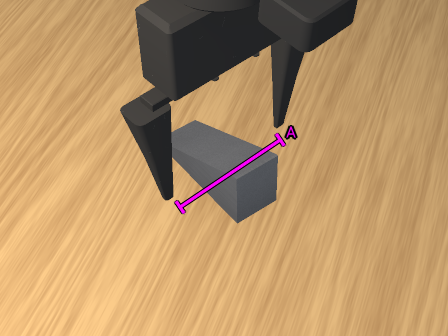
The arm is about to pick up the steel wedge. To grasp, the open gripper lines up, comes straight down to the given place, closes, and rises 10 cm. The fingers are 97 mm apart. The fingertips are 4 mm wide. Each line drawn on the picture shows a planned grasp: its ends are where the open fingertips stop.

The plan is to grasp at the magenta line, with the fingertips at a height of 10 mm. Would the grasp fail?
No
